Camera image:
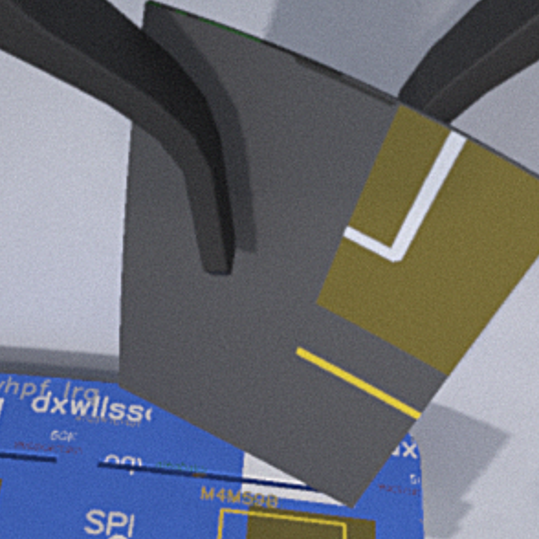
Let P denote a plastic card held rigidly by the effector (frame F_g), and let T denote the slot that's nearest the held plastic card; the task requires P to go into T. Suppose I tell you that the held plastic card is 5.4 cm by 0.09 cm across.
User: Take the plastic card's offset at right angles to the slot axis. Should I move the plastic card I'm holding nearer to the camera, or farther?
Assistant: I should move it farther.
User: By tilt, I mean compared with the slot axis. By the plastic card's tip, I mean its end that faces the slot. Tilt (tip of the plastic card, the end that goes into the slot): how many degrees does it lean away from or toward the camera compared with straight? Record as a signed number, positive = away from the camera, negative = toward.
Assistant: 4°
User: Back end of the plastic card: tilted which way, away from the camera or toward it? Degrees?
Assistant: Toward the camera, 4°
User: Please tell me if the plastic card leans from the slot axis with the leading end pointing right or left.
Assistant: Left
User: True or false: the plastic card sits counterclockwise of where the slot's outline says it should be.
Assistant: False.
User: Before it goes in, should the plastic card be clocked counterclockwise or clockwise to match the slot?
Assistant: counterclockwise
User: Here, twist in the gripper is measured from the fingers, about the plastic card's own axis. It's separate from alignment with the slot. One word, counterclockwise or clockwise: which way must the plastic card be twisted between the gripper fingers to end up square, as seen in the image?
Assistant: counterclockwise
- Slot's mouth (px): (220, 476)
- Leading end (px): (234, 444)
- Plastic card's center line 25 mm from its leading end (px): (254, 376)
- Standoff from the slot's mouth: 17.0 mm
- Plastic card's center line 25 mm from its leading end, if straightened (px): (252, 366)
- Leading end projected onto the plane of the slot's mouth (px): (225, 486)
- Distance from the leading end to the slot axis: 2.8 mm
